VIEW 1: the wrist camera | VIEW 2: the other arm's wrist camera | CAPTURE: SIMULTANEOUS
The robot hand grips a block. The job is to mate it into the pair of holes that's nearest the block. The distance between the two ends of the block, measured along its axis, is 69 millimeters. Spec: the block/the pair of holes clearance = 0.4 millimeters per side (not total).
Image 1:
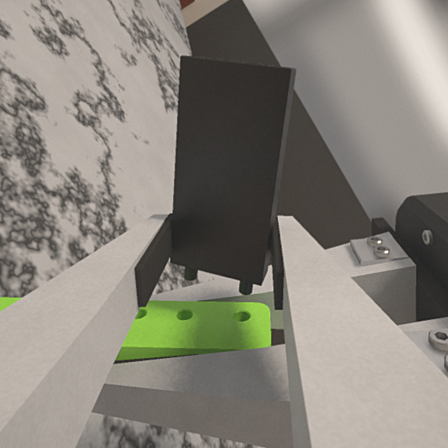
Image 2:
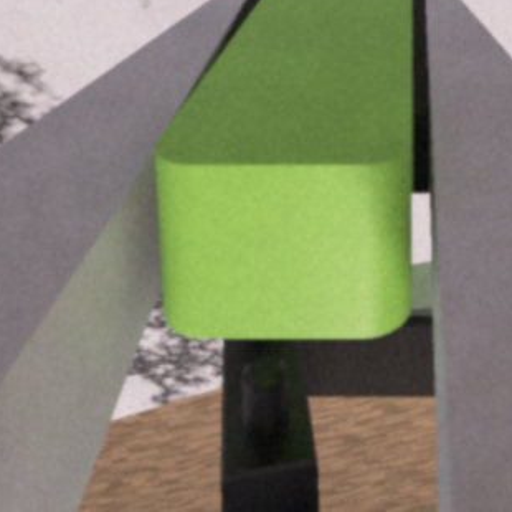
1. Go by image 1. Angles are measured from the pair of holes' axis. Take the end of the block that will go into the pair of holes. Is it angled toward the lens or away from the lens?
Away from the lens
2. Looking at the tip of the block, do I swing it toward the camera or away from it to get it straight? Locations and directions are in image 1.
Toward
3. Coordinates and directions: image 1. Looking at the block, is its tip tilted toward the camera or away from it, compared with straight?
away
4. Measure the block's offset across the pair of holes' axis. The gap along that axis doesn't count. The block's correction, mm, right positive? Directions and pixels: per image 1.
-2 mm
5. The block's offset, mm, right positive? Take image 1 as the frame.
2 mm
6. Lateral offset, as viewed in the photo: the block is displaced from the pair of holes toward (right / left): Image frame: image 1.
Right
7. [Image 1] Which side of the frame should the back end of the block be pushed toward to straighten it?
Left
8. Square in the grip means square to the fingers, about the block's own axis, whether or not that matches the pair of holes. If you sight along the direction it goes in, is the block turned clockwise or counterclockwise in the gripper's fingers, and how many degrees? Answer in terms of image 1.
Clockwise, 13 degrees
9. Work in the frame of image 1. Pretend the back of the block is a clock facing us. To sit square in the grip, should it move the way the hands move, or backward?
It should move backward, 13°.
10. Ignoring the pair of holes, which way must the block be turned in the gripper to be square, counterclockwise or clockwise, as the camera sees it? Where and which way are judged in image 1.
It must be turned counterclockwise in the gripper.
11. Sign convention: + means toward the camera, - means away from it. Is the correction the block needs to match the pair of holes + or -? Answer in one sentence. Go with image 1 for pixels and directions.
The correction is +.
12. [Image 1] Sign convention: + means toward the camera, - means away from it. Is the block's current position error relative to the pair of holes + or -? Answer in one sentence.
The error is -.
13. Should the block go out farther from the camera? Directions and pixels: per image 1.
No
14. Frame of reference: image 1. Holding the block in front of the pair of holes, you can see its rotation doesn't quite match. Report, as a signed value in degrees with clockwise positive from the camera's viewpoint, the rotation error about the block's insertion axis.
+13 degrees
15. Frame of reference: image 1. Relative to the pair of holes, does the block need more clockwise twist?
No.
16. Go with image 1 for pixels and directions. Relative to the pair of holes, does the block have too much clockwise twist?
Yes.
